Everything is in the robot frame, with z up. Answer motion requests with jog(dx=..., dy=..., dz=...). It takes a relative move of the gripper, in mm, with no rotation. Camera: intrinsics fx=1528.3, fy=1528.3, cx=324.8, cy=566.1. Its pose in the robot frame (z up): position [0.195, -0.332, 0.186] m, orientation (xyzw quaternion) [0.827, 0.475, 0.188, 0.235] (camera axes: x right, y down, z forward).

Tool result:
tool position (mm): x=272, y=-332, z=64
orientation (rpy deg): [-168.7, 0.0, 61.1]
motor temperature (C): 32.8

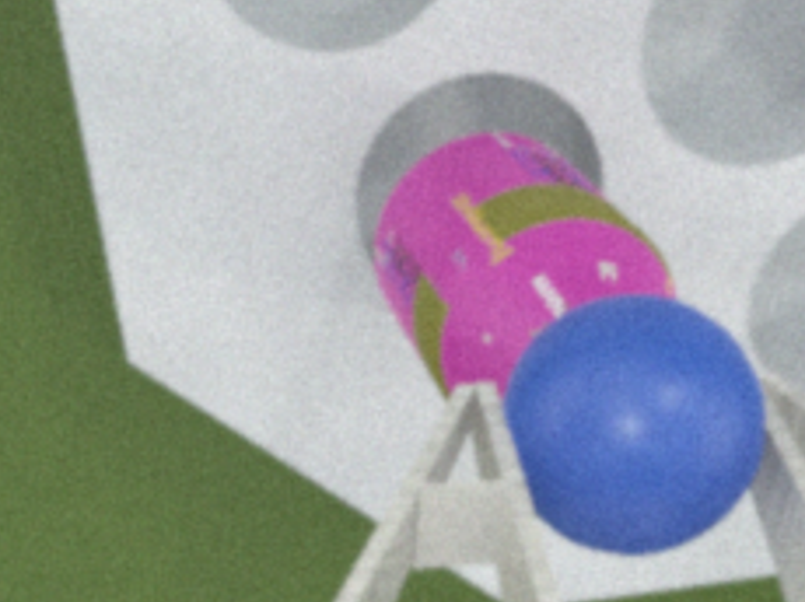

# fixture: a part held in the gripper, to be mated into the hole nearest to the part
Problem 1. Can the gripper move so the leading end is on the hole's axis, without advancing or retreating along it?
jog(dx=-3, dy=2, dz=0)
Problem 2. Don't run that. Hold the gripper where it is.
jog(dx=0, dy=0, dz=0)
